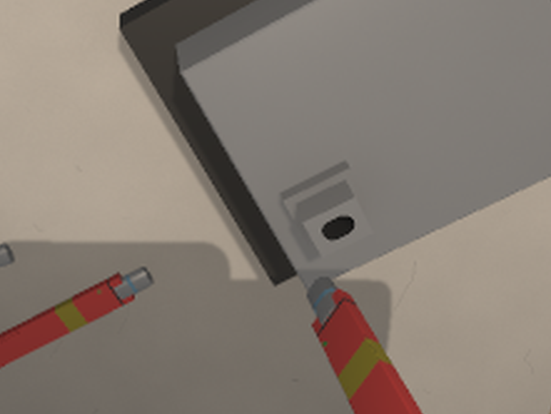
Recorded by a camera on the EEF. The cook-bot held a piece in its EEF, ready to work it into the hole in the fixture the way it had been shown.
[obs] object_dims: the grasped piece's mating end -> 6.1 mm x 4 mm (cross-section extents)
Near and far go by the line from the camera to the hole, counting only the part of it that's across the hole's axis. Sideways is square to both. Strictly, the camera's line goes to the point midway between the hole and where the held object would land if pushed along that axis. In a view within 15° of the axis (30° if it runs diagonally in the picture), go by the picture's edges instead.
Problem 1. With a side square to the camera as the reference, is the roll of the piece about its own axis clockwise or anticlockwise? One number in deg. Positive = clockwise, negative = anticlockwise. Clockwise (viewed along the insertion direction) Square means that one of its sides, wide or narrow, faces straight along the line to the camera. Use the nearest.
-31.8
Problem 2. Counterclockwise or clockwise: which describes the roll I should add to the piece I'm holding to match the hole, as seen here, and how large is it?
Clockwise, 30.7°.
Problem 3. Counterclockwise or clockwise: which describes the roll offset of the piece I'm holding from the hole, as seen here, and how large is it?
Counterclockwise, 30.7°.
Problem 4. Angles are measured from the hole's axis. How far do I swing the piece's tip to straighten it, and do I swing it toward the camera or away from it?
2.0°, toward the camera
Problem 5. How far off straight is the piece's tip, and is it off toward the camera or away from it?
2.0°, away from the camera
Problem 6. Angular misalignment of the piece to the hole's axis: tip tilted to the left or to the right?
Left
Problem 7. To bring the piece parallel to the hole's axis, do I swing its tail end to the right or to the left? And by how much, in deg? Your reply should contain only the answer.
4.8° left
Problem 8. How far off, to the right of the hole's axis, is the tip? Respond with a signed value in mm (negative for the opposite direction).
-8.0
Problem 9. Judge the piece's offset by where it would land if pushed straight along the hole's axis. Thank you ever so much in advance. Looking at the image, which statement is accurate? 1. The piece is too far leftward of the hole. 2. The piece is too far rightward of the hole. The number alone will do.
1
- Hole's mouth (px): [338, 227]
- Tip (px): [319, 289]
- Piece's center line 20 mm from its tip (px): [354, 352]
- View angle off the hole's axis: 33.1°
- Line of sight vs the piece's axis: 34.8°
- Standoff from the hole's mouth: 15.7 mm
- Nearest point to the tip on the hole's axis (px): [358, 270]
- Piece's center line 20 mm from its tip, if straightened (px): [345, 359]
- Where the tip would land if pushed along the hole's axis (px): [303, 245]
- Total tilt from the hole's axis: 5.2°
